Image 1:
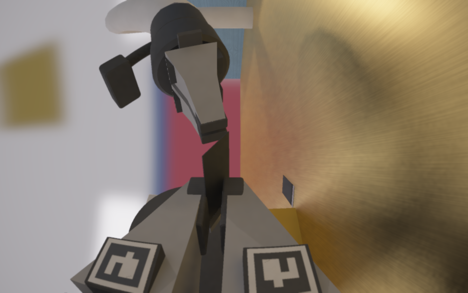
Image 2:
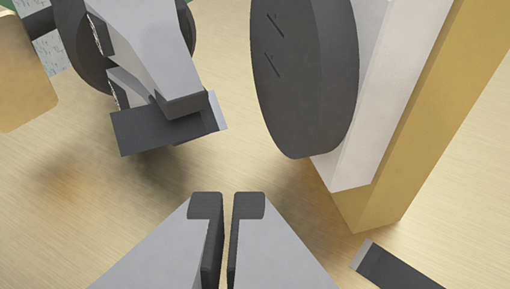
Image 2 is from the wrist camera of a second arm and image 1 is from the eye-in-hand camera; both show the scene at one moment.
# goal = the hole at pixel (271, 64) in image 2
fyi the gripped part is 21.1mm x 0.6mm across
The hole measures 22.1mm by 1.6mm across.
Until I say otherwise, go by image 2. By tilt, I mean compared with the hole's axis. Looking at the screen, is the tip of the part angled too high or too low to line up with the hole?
Too high
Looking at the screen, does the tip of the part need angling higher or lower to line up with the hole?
Lower
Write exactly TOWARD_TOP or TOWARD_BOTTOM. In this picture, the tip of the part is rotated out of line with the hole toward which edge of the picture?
TOWARD_TOP
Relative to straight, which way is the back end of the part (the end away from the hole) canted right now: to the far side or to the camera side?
Camera side
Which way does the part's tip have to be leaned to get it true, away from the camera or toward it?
Toward
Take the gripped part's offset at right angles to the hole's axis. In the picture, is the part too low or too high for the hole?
It's too low in the picture.
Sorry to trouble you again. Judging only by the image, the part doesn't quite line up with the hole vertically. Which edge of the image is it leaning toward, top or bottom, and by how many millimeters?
Bottom, 16.9 mm
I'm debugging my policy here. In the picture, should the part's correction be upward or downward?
Upward
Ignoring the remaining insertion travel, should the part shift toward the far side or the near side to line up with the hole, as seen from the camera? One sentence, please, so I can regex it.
It should shift toward the near side.
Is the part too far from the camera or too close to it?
Too far from the camera, by 6.4 mm.
